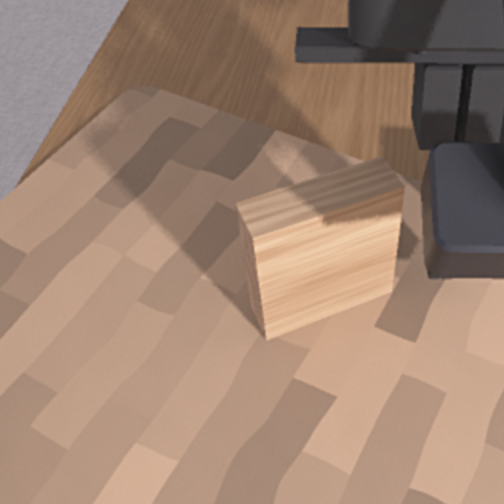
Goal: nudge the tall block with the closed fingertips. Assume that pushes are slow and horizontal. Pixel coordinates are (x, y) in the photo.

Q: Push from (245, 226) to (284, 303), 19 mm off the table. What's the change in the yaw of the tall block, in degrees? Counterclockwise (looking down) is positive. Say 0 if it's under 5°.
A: 39
